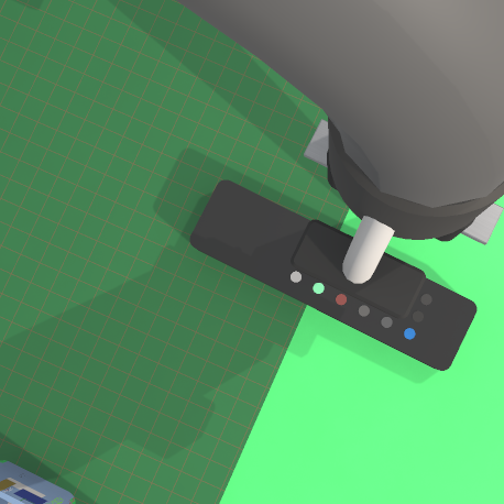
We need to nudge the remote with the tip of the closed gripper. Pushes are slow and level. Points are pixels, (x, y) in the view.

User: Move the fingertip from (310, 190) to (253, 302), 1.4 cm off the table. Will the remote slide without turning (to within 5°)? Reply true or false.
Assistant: false
